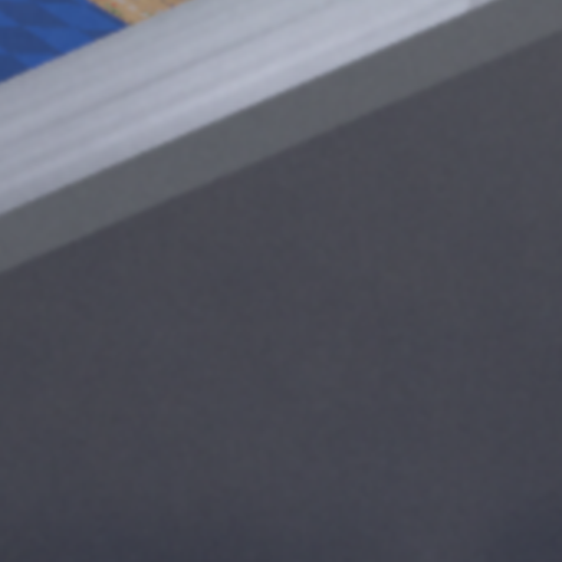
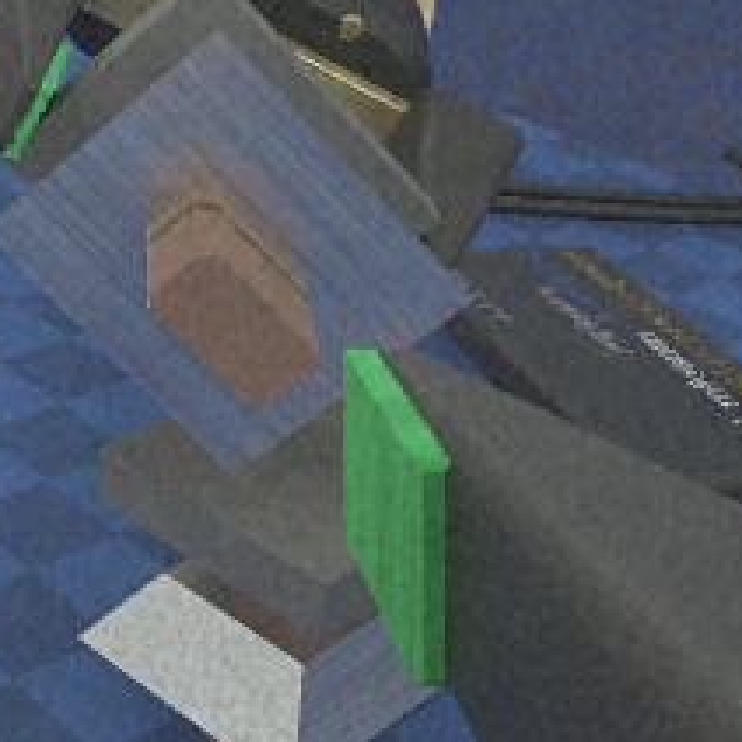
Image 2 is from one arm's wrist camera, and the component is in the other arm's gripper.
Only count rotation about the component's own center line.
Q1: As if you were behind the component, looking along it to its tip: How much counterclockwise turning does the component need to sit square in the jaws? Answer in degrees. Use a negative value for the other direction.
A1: -19.8
